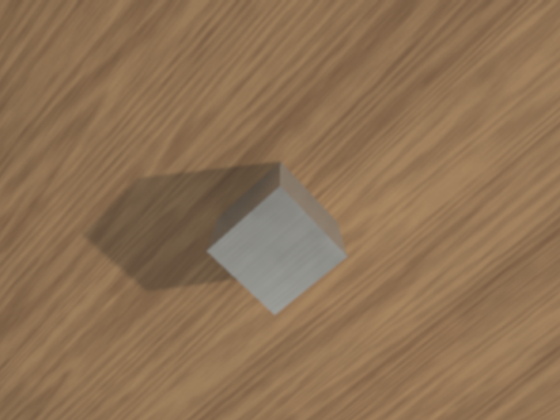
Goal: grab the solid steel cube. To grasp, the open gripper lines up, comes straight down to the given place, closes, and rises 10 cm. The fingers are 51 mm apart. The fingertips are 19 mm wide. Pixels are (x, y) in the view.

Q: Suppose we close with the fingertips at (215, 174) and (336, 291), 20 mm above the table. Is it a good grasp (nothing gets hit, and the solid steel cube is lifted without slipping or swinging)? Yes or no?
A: Yes
